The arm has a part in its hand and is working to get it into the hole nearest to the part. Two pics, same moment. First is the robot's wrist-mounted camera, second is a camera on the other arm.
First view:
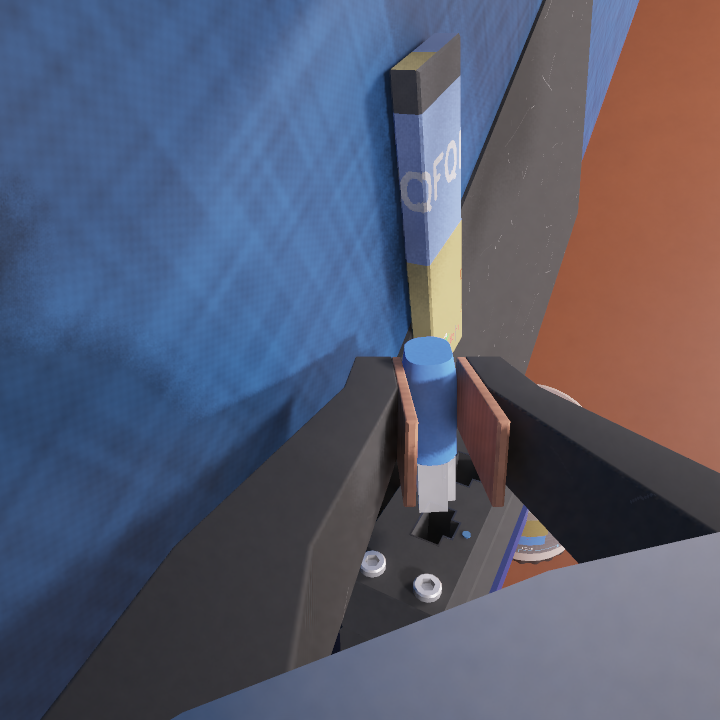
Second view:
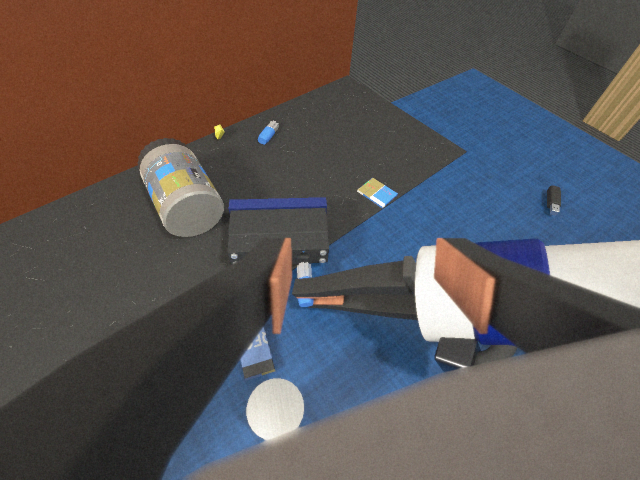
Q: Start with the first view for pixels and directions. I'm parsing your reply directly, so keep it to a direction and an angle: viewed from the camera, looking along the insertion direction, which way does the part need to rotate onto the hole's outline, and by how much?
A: clockwise 28°
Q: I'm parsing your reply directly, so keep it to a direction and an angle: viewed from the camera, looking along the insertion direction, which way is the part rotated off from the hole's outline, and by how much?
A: counterclockwise 28°
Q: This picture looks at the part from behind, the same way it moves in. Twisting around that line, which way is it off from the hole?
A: Counterclockwise.
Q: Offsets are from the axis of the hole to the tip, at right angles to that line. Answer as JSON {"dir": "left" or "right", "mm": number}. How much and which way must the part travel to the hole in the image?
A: {"dir": "right", "mm": 1.2}
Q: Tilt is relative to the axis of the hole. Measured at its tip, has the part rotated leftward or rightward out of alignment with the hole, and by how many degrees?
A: Rightward, 4°
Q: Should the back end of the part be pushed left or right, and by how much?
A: Right, 4°
